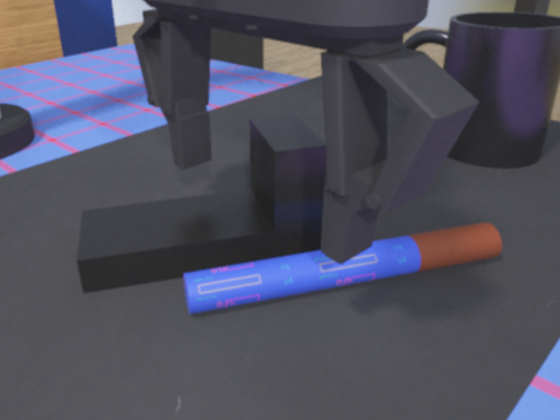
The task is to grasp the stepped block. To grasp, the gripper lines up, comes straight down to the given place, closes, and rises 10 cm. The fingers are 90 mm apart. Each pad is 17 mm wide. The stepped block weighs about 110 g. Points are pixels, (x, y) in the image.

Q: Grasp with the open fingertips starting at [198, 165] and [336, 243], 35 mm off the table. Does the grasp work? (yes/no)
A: no
